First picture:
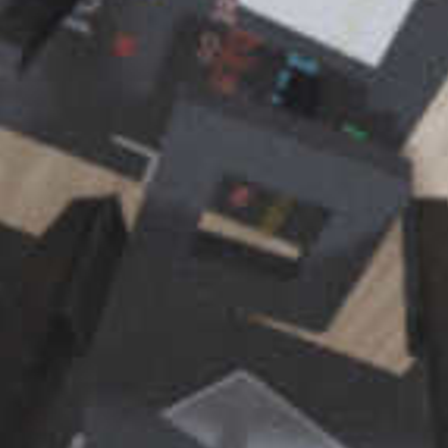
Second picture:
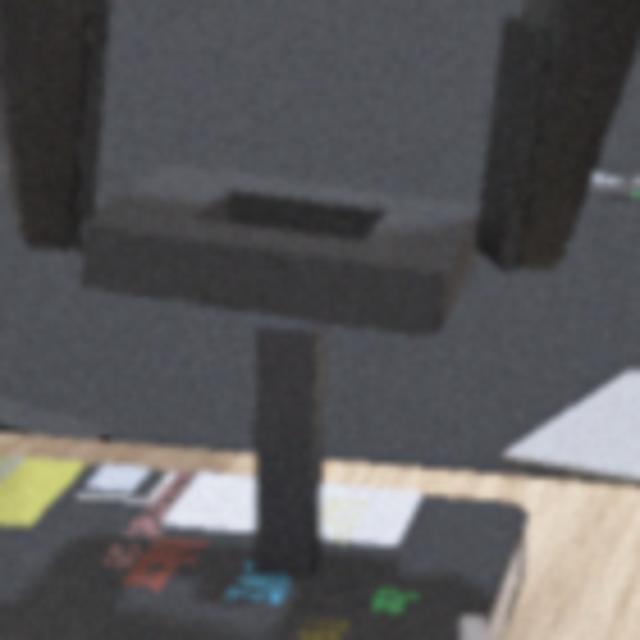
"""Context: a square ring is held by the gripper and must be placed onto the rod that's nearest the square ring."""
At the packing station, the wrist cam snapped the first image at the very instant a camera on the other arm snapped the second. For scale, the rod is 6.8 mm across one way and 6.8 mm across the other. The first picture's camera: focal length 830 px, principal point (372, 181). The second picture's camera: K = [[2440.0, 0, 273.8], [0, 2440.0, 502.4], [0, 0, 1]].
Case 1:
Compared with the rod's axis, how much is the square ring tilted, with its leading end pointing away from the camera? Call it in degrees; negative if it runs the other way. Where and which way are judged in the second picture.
-1

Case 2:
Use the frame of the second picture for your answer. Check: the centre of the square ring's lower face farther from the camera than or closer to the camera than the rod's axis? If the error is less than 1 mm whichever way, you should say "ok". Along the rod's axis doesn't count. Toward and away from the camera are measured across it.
closer

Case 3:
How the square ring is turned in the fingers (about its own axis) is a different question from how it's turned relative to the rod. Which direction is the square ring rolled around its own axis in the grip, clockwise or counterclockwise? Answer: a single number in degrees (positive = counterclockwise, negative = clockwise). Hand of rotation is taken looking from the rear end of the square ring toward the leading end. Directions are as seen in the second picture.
-24

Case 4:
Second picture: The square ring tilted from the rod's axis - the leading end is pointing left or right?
left

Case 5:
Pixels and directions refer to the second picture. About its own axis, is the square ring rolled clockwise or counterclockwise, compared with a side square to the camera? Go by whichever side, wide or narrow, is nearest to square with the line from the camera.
clockwise
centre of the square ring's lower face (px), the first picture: (264, 204)
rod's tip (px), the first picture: (276, 176)
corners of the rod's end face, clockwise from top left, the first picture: (265, 154), (302, 170), (287, 197), (251, 182)
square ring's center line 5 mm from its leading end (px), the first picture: (261, 224)
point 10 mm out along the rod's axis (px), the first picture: (266, 212)
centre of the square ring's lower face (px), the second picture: (287, 275)
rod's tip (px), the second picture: (292, 321)
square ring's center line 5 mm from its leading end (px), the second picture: (291, 231)
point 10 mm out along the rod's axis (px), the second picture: (294, 234)
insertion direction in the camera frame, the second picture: [-0.02, 0.94, 0.33]
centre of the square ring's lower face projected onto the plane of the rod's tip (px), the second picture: (286, 325)
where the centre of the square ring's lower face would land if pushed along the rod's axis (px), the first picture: (270, 184)
